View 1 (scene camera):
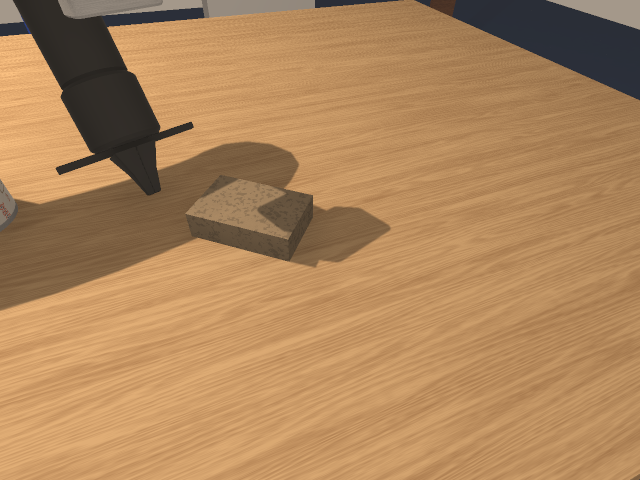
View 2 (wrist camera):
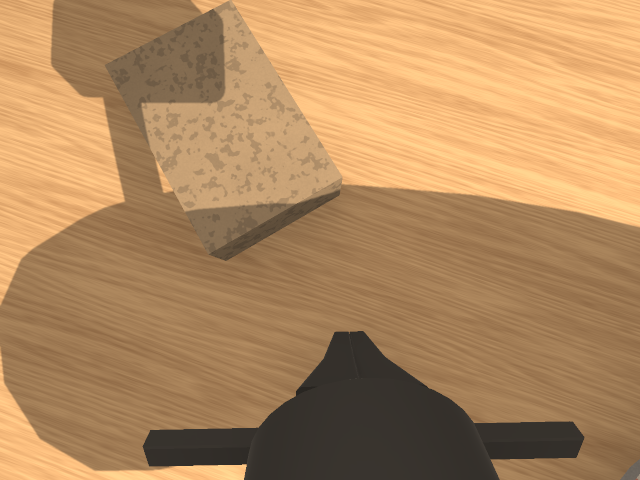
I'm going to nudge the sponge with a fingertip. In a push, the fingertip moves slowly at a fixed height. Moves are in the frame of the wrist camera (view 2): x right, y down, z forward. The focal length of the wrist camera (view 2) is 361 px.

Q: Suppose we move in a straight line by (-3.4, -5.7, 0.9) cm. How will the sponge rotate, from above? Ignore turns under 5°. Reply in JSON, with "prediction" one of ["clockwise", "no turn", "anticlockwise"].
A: {"prediction": "no turn"}

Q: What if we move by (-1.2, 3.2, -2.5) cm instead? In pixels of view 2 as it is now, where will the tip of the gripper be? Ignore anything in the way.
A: (320, 456)
